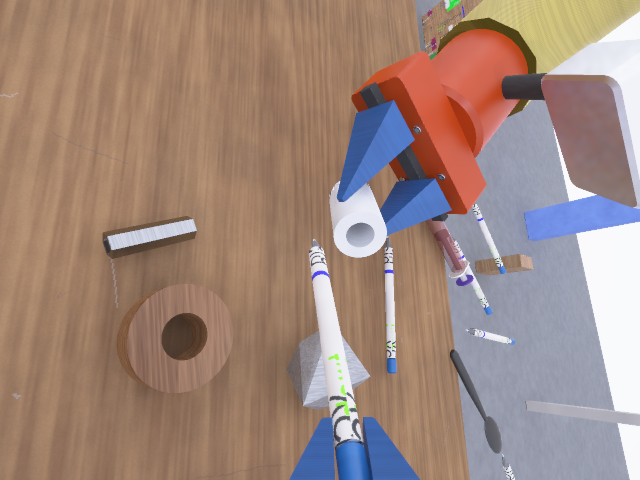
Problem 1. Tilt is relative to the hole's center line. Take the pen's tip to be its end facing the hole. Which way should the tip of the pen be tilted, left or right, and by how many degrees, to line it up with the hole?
Right, 4 degrees

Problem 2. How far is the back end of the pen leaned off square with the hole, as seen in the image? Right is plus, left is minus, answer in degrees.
4°

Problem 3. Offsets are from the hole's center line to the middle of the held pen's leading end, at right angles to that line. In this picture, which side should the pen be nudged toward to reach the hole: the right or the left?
It should be nudged toward the right.

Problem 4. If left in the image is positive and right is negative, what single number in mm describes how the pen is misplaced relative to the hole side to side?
+24.1 mm

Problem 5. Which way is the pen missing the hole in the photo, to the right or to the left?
It's missing it to the left.
